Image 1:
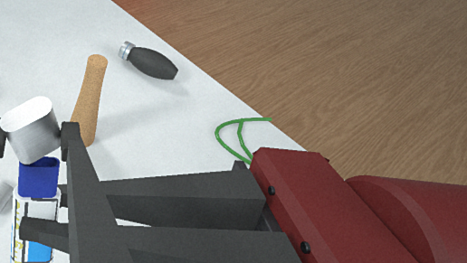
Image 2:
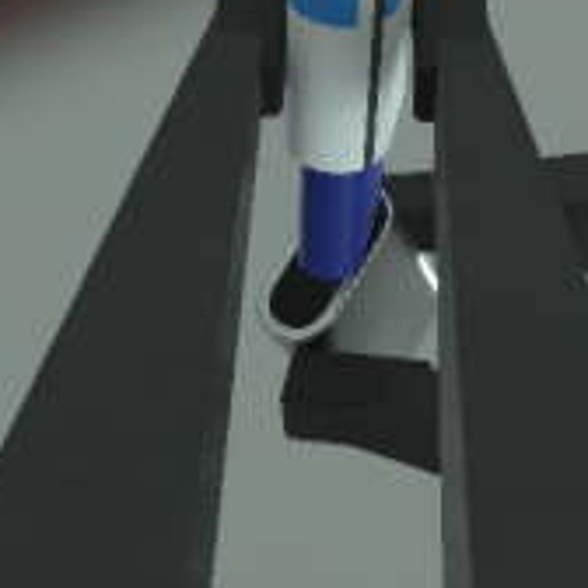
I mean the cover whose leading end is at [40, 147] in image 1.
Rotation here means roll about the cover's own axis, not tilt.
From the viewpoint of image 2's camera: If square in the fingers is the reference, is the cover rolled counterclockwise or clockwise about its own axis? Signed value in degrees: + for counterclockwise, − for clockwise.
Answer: -27
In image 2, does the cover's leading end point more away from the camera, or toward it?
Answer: Toward
